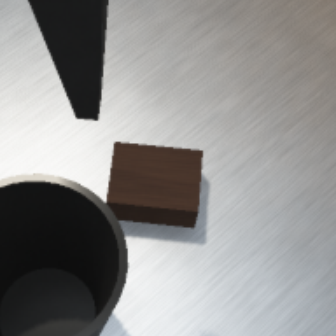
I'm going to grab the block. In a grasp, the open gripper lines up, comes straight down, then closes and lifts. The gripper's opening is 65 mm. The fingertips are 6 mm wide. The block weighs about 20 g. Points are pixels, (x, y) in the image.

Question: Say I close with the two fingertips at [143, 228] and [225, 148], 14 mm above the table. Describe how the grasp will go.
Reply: It slips out as the fingers close.
